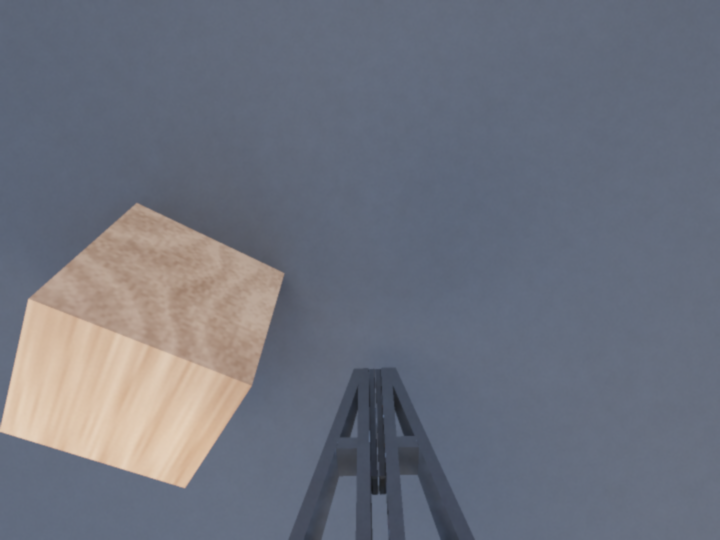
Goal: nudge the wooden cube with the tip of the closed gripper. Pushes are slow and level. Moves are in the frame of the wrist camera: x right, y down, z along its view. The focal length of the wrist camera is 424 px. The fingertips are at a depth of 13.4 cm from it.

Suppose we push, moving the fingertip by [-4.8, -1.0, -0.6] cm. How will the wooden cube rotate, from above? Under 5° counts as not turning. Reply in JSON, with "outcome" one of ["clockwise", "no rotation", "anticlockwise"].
{"outcome": "no rotation"}

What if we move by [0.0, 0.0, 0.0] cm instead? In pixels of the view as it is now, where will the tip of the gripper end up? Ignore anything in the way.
[375, 376]

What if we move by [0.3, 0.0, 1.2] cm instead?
[382, 367]

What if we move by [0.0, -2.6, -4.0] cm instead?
[381, 302]
